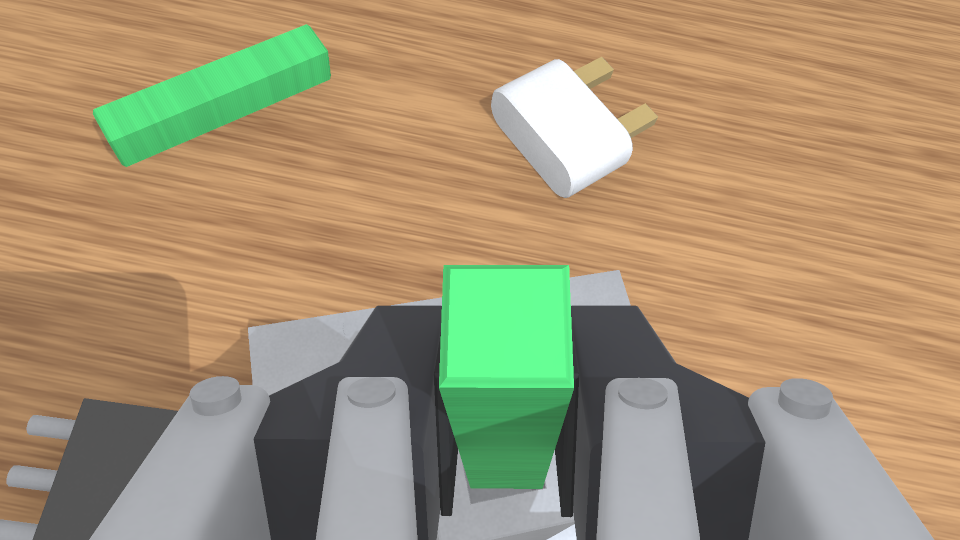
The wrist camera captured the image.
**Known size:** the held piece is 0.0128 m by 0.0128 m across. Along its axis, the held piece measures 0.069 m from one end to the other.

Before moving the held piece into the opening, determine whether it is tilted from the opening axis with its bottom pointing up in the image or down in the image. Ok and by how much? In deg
Up, 1.4°
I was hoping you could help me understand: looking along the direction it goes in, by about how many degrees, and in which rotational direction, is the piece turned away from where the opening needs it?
12.8° clockwise
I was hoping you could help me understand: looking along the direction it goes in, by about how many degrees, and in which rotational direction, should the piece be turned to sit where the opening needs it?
12.8° counterclockwise
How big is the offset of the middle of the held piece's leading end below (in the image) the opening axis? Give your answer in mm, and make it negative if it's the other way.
+0.8
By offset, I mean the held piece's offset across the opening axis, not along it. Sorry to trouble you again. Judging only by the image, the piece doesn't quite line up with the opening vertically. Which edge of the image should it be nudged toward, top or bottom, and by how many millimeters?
Top, 0.8 mm
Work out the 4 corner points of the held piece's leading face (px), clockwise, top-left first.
(476, 422), (536, 422), (537, 484), (475, 484)
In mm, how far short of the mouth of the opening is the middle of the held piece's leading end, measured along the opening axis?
Can't tell exactly from nearly end-on: about 0 to 13 mm. A side view would settle it.
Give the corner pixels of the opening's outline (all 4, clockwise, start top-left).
(456, 426), (527, 413), (545, 487), (471, 503)
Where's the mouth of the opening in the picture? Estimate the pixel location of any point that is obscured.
(500, 456)
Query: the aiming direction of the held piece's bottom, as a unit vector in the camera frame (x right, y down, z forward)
[0.03, 0.41, 0.91]
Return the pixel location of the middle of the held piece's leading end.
(506, 453)
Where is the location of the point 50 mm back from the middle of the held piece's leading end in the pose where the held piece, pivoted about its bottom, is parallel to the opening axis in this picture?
(560, 366)
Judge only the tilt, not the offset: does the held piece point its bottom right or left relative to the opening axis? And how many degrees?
Right, 7.6°
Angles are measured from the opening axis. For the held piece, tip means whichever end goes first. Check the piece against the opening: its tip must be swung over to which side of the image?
Left
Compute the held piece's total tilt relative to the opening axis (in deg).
7.7°
